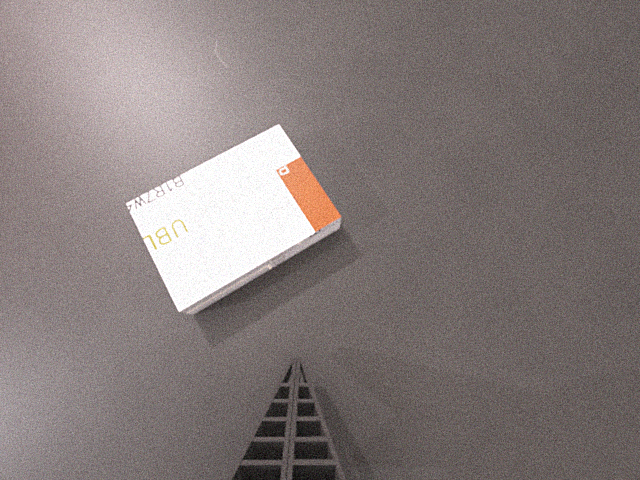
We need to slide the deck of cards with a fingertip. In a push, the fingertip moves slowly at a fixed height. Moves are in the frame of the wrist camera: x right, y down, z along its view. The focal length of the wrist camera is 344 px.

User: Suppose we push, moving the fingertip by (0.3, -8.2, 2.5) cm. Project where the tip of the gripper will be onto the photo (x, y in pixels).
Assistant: (306, 180)

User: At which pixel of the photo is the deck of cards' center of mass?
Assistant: (237, 216)

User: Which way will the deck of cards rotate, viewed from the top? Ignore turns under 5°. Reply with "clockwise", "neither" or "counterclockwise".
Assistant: counterclockwise
